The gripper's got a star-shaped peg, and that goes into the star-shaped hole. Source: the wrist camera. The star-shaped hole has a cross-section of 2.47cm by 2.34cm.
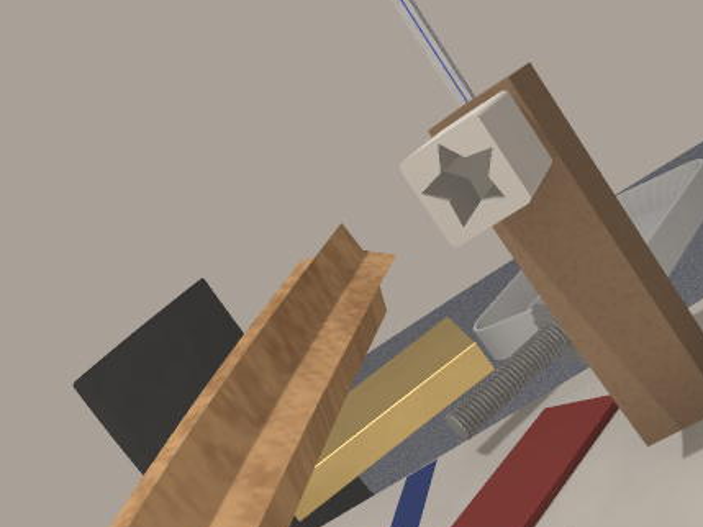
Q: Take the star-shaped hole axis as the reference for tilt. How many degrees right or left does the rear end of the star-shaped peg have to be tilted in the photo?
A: 5° left.
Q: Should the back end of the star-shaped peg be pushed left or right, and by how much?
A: Left, 5°
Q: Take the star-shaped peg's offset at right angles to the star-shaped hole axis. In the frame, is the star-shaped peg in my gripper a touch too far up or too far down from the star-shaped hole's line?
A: up
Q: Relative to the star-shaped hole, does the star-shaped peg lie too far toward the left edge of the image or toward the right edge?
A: It lies too far toward the left edge.
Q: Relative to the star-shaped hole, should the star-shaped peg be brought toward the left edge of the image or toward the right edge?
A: It should be brought toward the right edge.
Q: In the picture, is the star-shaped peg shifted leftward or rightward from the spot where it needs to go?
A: It's shifted leftward.
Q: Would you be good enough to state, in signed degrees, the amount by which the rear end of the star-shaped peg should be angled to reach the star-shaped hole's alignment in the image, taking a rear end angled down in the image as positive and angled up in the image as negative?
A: -2°
